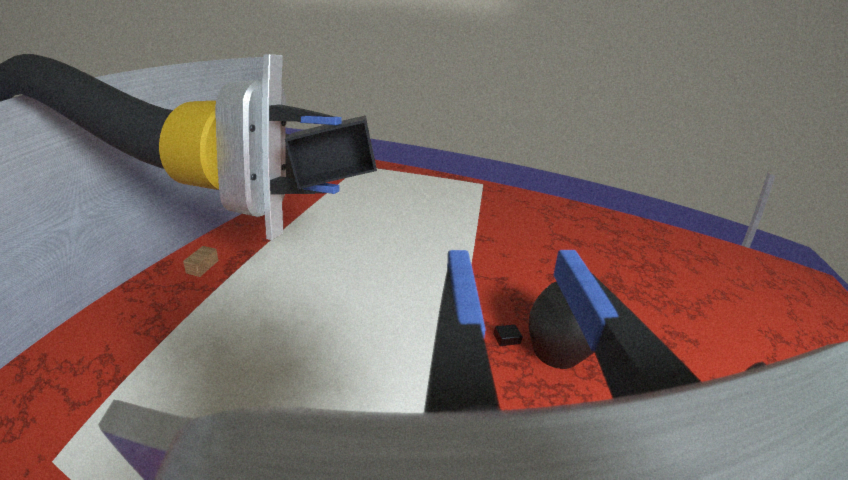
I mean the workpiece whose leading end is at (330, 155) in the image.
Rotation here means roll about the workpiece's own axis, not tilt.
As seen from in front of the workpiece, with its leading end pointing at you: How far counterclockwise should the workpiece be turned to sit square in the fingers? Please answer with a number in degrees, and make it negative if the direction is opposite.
-15
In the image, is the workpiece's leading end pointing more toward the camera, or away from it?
toward
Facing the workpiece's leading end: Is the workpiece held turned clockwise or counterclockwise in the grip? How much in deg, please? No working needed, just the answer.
15° counterclockwise
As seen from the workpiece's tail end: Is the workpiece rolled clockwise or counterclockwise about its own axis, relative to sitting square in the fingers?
clockwise
